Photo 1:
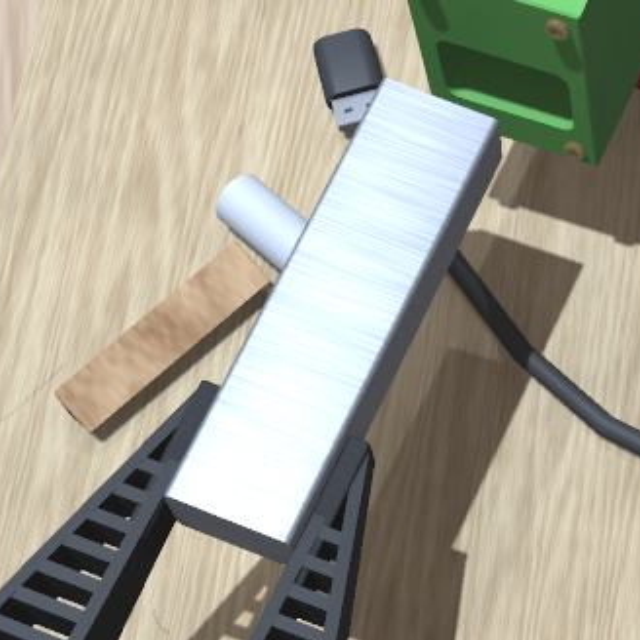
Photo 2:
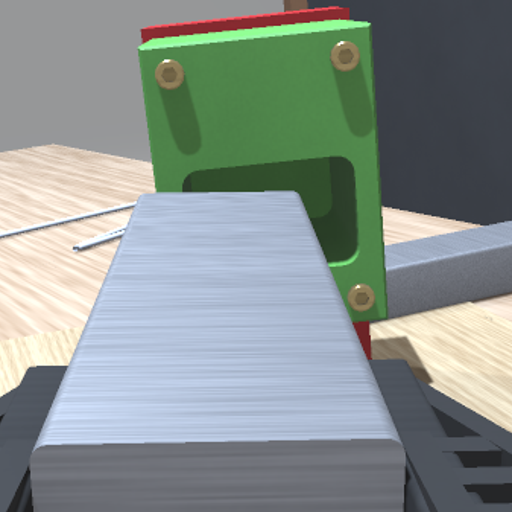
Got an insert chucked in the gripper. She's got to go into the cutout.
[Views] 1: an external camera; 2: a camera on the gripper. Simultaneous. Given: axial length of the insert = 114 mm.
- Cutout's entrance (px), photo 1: [505, 86]
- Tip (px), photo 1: [443, 119]
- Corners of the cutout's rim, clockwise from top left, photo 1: [434, 37], [567, 78], [575, 133], [447, 93]
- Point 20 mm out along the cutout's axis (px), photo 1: [473, 152]
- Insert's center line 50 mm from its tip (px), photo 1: [355, 292]
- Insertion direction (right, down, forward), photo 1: [0.36, -0.88, 0.32]
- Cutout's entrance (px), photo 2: [272, 218]
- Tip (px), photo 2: [219, 240]
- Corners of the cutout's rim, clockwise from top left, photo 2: [180, 172], [353, 154], [360, 263], [193, 281]
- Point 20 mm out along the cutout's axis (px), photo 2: [278, 240]
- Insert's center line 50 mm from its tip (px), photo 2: [219, 317]
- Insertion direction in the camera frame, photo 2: [-0.03, -0.31, 0.95]
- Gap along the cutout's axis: 0.0137 m
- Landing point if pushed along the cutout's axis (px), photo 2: [219, 225]
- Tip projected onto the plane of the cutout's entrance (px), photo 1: [465, 74]
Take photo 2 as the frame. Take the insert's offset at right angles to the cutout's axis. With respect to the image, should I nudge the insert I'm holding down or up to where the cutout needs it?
up
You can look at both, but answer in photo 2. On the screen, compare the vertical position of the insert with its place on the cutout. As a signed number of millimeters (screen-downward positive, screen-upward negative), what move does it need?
-1.3 mm
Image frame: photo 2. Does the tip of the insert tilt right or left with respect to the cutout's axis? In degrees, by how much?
0 degrees
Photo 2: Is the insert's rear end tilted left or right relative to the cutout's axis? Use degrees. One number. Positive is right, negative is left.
0
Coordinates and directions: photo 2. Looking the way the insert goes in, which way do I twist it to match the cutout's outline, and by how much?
Counterclockwise, 5°
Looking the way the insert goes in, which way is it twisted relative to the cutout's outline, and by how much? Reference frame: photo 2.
Clockwise, 5°
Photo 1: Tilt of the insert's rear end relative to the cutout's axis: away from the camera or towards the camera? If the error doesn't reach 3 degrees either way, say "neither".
neither
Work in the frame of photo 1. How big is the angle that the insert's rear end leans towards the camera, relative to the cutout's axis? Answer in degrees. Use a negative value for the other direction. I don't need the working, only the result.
0
